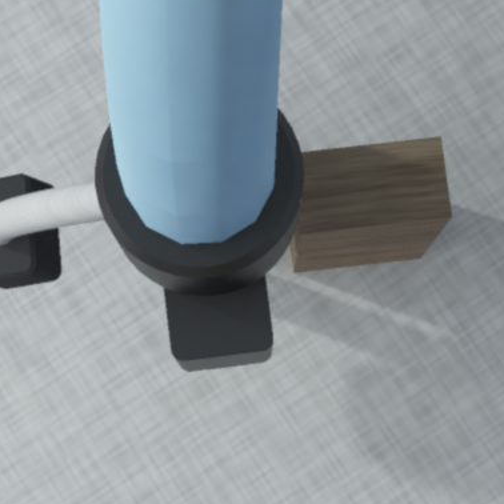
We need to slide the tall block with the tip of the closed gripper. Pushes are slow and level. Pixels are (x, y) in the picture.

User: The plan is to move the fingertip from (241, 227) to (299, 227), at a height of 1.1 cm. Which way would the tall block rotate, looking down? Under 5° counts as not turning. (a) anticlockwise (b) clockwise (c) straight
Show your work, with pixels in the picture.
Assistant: In the picture, it goes mostly right.
The center of mass is at (361, 210). Projected to the push's height, it's at (354, 227).
The push's line passes through the center of mass.
Pushing right, through the center of mass, slides it with almost no turn.
Answer: c
